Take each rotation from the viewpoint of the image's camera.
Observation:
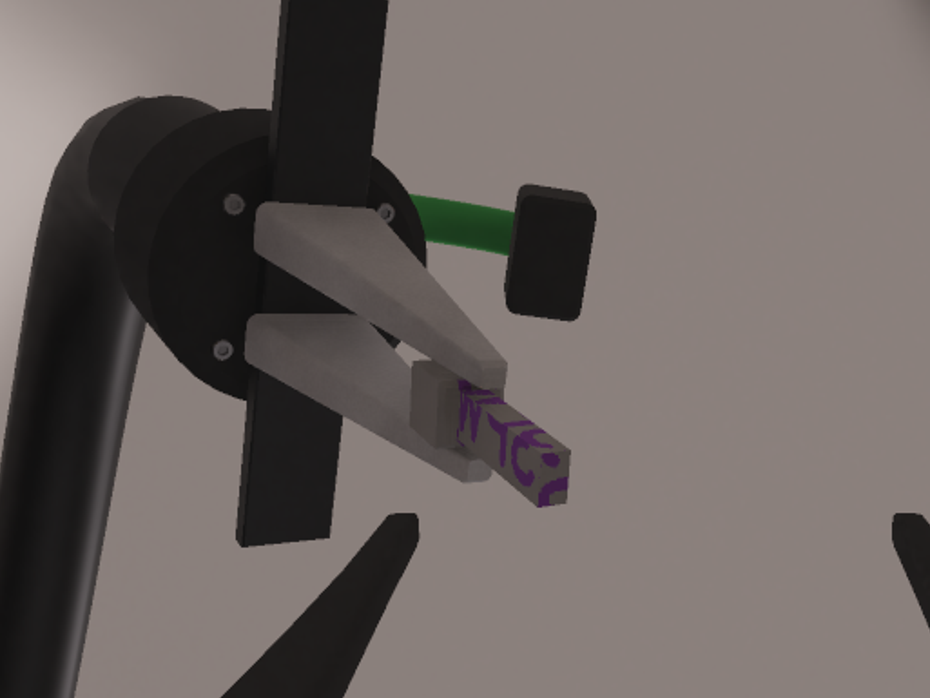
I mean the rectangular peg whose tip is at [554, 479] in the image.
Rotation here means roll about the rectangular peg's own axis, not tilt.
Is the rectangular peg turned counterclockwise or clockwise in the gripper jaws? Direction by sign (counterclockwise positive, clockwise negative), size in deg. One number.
4

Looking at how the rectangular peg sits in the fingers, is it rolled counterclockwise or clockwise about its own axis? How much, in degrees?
4° counterclockwise
